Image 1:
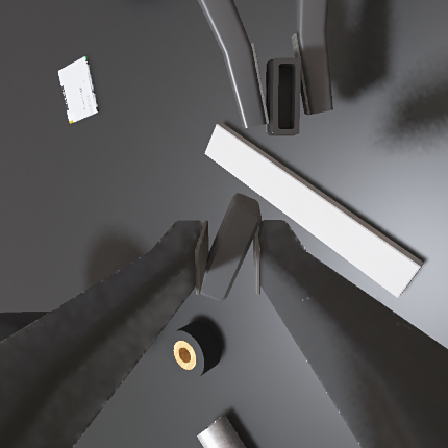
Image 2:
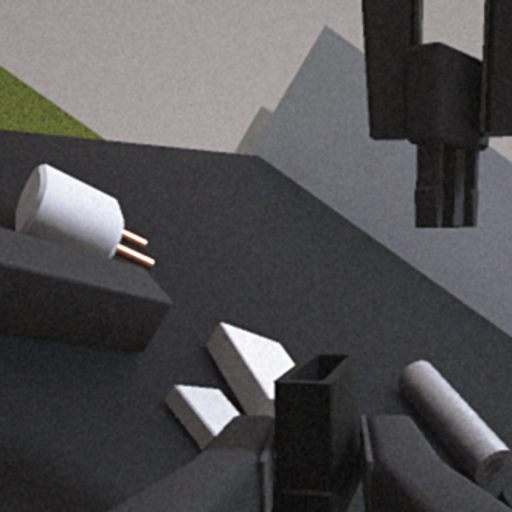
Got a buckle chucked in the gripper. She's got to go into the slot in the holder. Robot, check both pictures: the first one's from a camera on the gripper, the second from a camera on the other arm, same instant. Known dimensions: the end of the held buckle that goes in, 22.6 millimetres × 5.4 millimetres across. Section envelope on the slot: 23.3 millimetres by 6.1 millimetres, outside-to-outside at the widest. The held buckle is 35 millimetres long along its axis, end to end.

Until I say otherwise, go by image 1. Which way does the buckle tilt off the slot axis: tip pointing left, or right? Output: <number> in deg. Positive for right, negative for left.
0
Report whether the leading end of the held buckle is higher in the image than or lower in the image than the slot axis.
lower
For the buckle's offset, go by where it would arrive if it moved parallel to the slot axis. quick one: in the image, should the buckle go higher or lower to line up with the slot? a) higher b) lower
a
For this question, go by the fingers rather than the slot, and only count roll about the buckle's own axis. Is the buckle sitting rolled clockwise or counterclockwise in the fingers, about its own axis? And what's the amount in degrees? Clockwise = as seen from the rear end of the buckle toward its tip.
23° clockwise
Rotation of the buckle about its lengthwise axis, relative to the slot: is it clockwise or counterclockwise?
clockwise
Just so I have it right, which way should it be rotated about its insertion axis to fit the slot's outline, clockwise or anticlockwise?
Anticlockwise
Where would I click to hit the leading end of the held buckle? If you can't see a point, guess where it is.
(231, 223)
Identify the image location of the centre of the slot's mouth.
(286, 96)
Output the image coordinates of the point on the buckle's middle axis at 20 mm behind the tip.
(230, 239)
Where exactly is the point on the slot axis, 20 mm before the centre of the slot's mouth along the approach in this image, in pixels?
(292, 94)
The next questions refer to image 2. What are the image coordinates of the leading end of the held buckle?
(447, 227)
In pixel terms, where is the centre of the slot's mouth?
(320, 366)
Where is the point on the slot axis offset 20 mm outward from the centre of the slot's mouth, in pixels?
(318, 252)
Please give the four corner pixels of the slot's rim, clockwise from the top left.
(286, 379), (318, 354), (349, 354), (322, 381)
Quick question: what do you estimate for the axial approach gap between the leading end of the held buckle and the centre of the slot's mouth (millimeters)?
23.7
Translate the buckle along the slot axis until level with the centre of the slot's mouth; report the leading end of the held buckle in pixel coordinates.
(444, 333)
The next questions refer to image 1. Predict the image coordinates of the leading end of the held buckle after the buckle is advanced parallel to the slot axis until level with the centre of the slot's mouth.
(233, 208)
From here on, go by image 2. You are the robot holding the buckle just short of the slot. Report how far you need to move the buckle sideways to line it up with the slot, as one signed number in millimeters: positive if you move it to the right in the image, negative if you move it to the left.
-24.9 mm
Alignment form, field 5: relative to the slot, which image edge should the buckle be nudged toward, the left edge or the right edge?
Left edge
